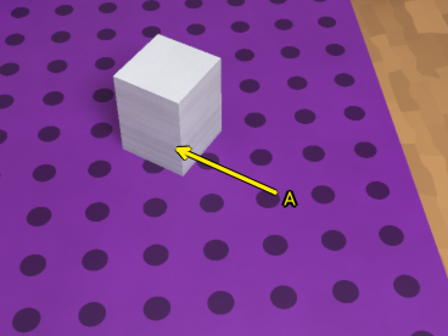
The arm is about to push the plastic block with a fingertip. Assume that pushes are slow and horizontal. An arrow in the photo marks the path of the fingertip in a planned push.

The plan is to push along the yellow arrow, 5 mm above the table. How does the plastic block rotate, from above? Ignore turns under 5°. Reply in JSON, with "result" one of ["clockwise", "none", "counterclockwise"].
{"result": "clockwise"}
